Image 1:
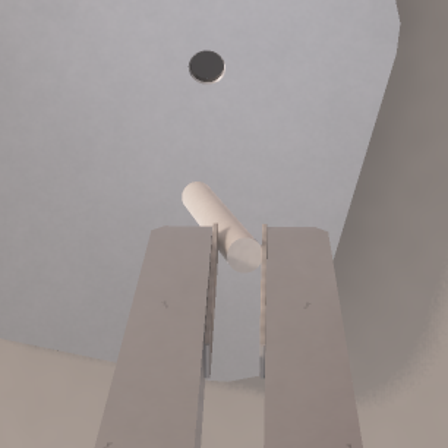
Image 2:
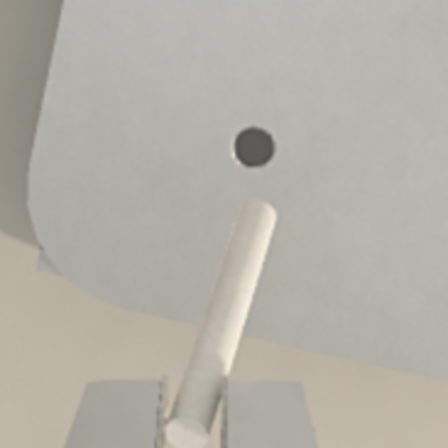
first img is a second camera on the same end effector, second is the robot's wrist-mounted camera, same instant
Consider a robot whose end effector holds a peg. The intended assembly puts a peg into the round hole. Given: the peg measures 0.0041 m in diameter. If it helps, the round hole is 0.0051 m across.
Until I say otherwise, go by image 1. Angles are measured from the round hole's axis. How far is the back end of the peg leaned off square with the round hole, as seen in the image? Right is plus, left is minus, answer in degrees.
9°
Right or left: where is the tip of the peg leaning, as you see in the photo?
left
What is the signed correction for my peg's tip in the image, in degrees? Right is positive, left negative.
9°
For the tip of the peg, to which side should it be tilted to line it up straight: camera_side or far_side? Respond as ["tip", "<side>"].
["tip", "camera_side"]
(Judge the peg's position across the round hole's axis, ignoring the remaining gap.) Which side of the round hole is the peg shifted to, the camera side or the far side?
The far side, 2.5 mm.
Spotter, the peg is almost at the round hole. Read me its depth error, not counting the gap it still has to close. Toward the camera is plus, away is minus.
-2.5 mm
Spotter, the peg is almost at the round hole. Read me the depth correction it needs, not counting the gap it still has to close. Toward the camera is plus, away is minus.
+2.5 mm
